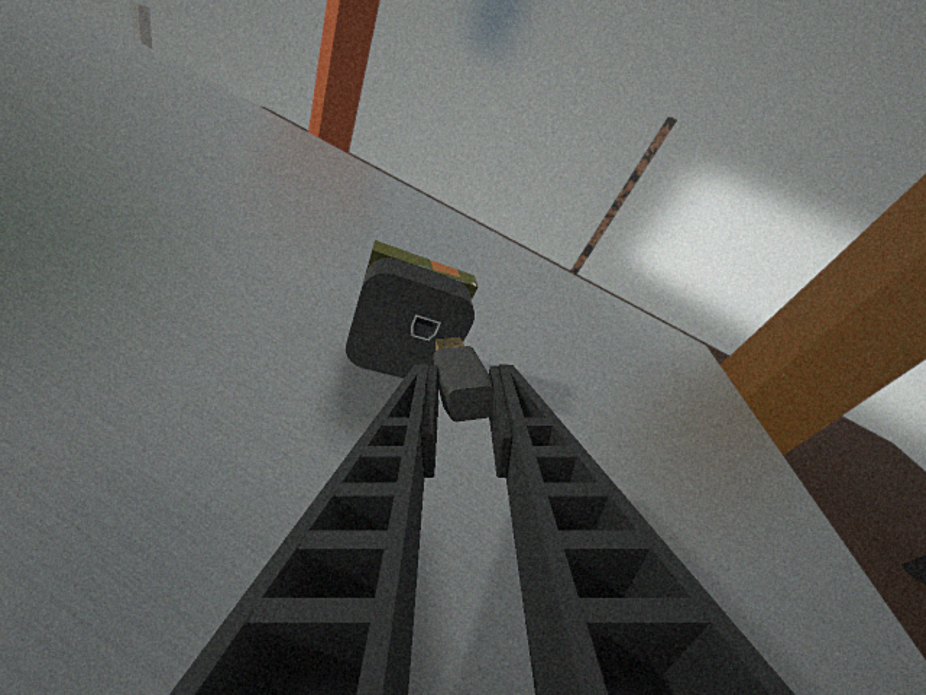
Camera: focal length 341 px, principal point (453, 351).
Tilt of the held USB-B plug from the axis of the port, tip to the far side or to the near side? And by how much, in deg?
far side, 14 degrees
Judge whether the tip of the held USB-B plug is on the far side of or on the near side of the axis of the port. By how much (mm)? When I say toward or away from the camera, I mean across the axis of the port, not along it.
near side, 3.4 mm
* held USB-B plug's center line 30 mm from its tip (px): (466, 391)
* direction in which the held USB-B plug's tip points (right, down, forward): [-0.17, -0.37, 0.91]
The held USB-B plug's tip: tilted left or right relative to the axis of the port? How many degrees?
left, 5 degrees
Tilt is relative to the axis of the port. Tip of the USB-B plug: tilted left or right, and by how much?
Left by 5°
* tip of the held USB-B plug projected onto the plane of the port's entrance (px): (444, 319)
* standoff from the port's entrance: 18.0 mm
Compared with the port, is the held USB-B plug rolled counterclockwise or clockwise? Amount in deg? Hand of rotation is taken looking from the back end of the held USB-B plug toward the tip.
counterclockwise, 23 degrees
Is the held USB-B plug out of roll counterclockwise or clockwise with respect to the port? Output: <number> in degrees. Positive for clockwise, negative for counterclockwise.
-23
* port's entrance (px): (424, 328)
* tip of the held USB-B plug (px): (448, 348)
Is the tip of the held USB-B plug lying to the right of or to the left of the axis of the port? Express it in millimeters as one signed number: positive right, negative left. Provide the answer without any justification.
8.0
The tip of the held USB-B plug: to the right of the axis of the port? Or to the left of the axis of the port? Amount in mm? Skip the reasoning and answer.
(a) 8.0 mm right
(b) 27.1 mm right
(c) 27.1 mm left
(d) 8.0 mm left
a
